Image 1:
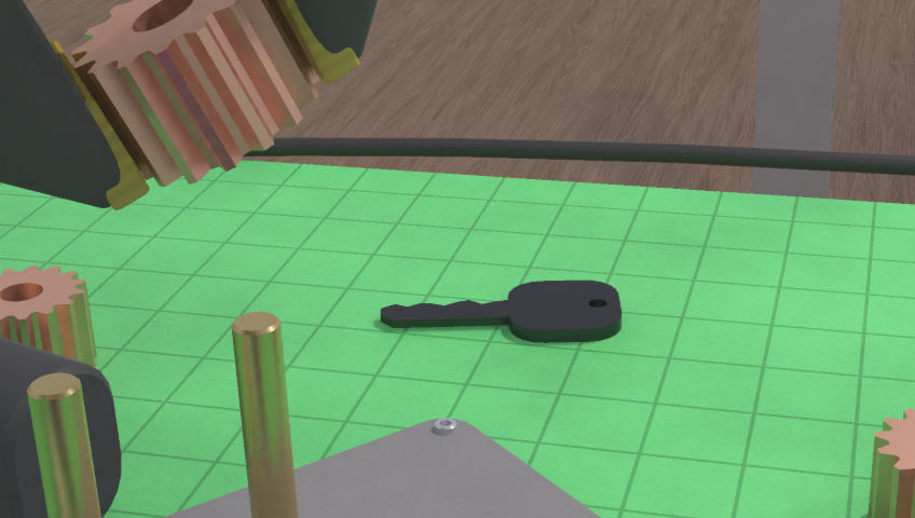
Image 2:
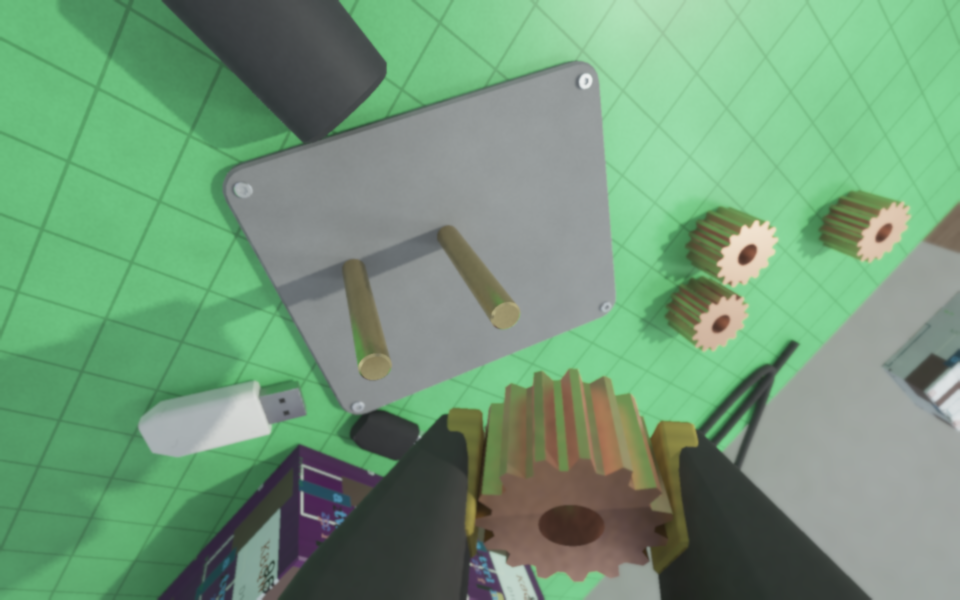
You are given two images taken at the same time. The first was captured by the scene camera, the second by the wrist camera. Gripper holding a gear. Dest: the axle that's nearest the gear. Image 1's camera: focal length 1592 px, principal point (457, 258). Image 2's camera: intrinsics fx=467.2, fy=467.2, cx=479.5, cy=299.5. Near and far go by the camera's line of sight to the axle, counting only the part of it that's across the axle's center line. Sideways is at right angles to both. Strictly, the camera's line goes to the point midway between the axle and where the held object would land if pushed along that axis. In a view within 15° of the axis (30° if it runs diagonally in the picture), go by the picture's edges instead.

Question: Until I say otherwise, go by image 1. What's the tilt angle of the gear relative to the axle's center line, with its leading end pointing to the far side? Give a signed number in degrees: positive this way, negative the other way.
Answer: 5
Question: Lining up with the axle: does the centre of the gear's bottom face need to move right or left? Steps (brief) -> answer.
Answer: Leading end at (229, 124), axle at (255, 321)
Gap along the axis ≈ 30.5 mm
Pushed straight on, it lands at (250, 334)
Its miss has a component of 6.1 px left
Scale that way ≈ 7.29 px/mm
Offset = 6.1 / 7.29 = 0.8 mm
So: right
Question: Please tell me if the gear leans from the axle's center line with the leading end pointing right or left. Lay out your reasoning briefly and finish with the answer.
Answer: Leading end at (229, 124)
10 mm back along its center line: (192, 60)
If it were straight, that would be at (222, 50)
The difference has a component of 31.2 px left
At about 7.99 px/mm, that's 31.2 / 7.99 = 3.9 mm
Its tail end leans asin(3.9 / 10) = 23° that way, so its leading end points right
So: right
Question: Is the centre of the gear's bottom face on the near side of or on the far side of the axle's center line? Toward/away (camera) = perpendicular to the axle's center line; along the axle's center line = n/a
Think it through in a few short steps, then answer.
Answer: Image 1: leading end at (229, 124), axle at (255, 321)
Image 2: leading end at (563, 430), axle at (506, 317)
Let g be the gap along the axis, d the offset away from image 1's camera, and s the offset to the right in image 1
s ≈ -0.8 mm
In image 1 it looks 25.6 mm out along the axis: 0.9 g + 0.44 d = 25.6
In image 2 it looks 20.6 mm out along the axis: 0.61 g - 0.58 d + 0.54 s = 20.6
Solving: g = 30.5 mm, d = -4.2 mm
So: near side
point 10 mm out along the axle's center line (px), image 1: (249, 255)
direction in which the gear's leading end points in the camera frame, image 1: [0.40, 0.76, 0.50]
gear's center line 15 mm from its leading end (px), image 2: (569, 510)
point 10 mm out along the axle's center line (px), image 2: (524, 342)
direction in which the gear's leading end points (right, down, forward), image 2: [0.09, -0.49, 0.86]
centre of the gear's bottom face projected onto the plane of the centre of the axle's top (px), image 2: (499, 333)
